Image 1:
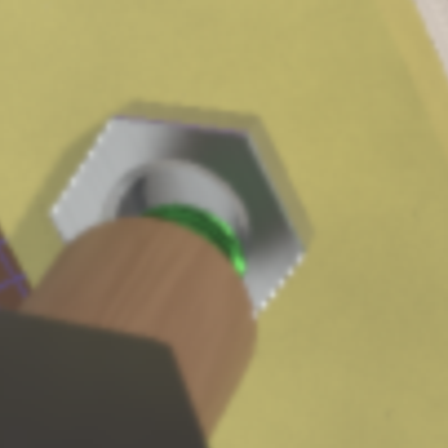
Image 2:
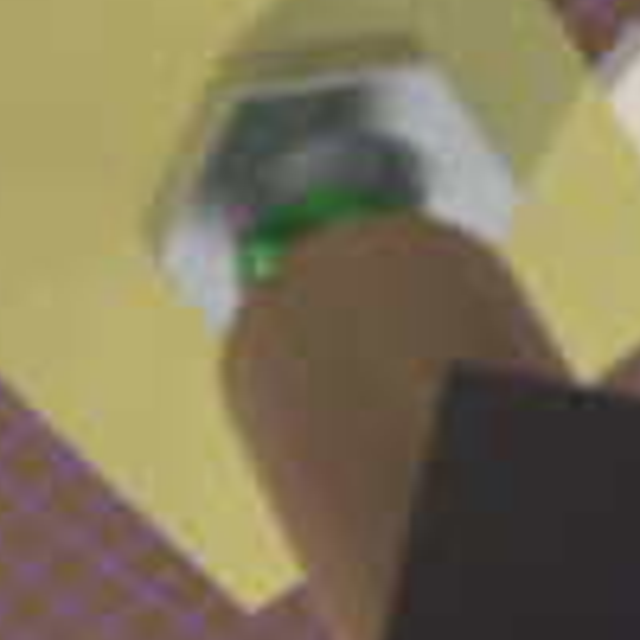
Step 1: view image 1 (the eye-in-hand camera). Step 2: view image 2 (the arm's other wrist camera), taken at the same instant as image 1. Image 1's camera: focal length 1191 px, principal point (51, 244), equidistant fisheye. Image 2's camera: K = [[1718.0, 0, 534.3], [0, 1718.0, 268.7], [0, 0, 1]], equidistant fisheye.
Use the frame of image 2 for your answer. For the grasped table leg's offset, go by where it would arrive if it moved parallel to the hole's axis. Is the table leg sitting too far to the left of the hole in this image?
Yes
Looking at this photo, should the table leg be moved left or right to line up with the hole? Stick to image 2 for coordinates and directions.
It should be moved right.
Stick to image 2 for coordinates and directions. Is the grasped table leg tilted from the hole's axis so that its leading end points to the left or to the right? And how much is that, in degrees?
left, 1.5°
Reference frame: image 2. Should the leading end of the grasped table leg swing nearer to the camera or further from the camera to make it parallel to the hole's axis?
nearer
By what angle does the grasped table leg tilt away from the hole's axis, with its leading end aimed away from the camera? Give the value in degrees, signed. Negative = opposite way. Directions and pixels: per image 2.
2.6
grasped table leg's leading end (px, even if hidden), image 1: (184, 260)
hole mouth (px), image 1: (174, 234)
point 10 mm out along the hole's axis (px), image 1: (152, 265)
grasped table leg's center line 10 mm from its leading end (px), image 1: (161, 298)
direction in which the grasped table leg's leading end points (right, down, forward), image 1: [0.35, -0.41, 0.84]
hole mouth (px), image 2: (343, 231)
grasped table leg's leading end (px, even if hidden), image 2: (327, 265)
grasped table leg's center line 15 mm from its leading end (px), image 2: (376, 356)
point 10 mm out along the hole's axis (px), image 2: (373, 291)
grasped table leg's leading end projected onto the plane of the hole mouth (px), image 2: (311, 230)
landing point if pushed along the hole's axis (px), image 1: (195, 242)
